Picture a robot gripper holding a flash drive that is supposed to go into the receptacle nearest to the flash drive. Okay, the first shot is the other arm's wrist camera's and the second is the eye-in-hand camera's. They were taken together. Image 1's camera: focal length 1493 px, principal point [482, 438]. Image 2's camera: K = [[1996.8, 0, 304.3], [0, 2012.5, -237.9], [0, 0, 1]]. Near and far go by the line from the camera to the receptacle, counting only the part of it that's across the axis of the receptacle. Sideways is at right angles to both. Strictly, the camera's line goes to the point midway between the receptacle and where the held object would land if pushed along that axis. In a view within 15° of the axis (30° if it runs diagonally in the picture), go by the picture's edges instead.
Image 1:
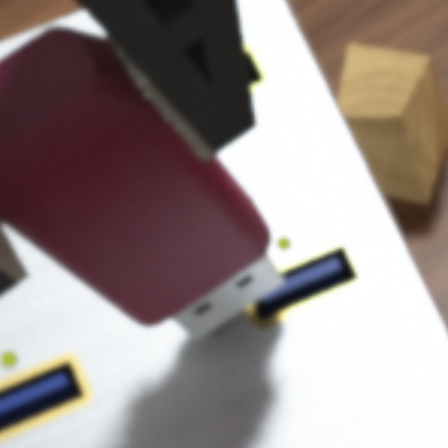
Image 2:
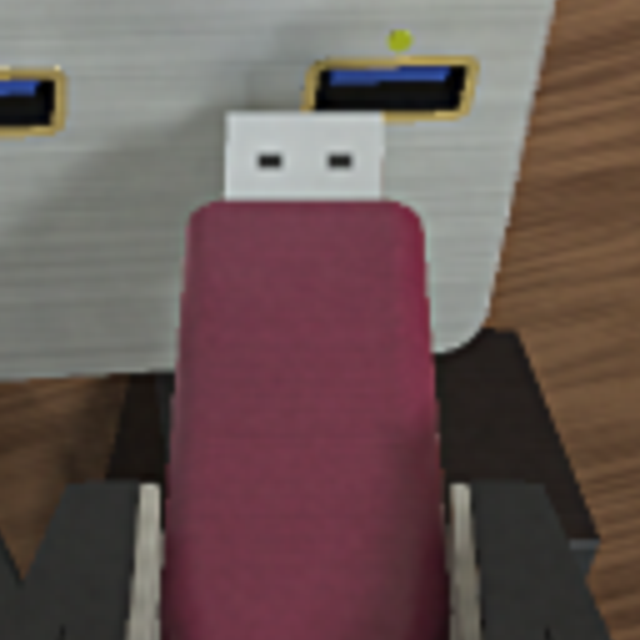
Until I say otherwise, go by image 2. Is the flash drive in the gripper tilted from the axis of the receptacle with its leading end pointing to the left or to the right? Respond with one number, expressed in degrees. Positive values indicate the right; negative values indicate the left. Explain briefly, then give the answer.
Leading end at [304, 133]
30 mm back along its center line: [304, 440]
If it were straight, that would be at [387, 444]
The difference has a component of 77.3 px to the left
At about 15.32 px/mm, that's 77.3 / 15.32 = 5.0 mm
Its back end leans asin(5.0 / 30) = 10° that way, so its leading end points to the right
Answer: 10
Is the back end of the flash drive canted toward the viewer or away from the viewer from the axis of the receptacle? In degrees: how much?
toward, 4 degrees
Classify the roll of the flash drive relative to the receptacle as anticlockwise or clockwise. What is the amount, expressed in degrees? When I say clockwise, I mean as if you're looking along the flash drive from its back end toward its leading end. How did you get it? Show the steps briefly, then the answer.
Across its leading end, its midline runs from [228, 133] to [381, 133]
Matched to the receptacle, that would run from [228, 126] to [380, 139]
So it's rolled about 6° anticlockwise
Answer: anticlockwise, 6 degrees
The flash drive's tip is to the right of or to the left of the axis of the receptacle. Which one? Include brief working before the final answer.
Leading end at [304, 133], receptacle at [390, 90]
Gap along the axis ≈ 4.5 mm
Pushed straight in, it lands at [294, 94]
Its miss has a component of 93.0 px to the left
Scale that way ≈ 12.44 px/mm
Offset = 93.0 / 12.44 = 7.5 mm
Answer: left
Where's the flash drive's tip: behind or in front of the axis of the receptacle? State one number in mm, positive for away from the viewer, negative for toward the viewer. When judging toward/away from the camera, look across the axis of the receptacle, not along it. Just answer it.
-2.5
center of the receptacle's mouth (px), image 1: [302, 282]
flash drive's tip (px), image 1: [231, 295]
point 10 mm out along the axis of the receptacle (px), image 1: [291, 246]
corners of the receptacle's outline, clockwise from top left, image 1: [243, 286], [344, 243], [361, 279], [260, 322]
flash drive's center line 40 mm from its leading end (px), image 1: [73, 144]
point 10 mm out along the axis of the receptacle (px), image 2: [418, 176]
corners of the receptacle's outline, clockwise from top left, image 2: [318, 68], [468, 64], [459, 110], [311, 116]
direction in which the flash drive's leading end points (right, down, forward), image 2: [0.00, -0.50, 0.86]
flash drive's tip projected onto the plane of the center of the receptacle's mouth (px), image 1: [238, 311]
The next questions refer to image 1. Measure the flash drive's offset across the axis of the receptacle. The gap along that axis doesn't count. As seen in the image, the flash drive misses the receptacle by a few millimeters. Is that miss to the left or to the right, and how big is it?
To the left, 7.9 mm
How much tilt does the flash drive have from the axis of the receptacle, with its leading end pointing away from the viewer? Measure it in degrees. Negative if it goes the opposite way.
0
